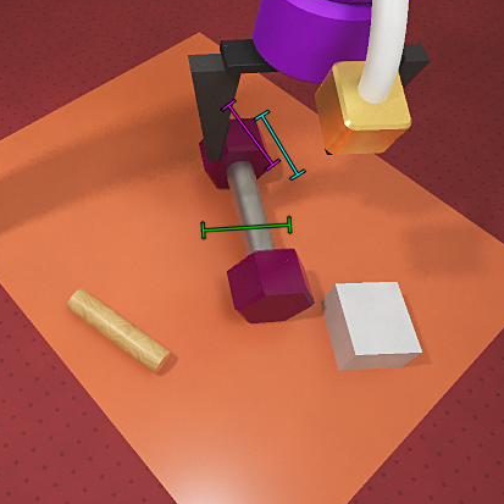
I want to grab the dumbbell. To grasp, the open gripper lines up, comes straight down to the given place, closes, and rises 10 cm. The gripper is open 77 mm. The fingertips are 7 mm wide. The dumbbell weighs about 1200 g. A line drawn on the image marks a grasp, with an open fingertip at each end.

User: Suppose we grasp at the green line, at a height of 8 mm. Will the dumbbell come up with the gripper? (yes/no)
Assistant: yes
